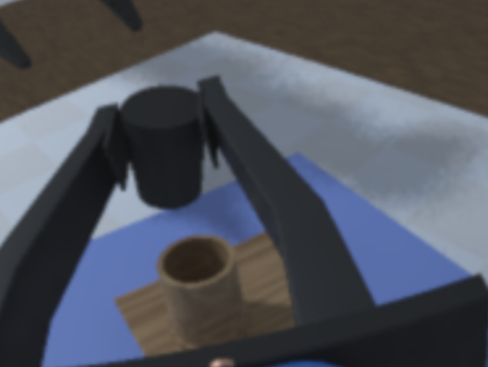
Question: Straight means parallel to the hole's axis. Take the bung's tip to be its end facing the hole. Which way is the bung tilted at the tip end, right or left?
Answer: Left
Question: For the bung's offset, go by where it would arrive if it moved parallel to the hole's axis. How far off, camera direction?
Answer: 3 mm too close to the camera.
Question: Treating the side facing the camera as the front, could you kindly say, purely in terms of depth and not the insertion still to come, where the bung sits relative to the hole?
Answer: In front of it
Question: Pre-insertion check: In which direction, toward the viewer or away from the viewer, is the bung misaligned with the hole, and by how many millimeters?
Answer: Toward the viewer, 3 mm
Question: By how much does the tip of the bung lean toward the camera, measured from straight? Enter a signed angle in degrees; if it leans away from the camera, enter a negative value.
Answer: -5°
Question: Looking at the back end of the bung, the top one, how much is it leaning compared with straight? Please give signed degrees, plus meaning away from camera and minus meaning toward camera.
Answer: -5°
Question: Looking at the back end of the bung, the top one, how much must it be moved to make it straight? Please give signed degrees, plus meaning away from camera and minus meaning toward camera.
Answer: +5°
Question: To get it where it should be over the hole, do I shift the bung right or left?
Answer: right
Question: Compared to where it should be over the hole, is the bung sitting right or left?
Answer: left
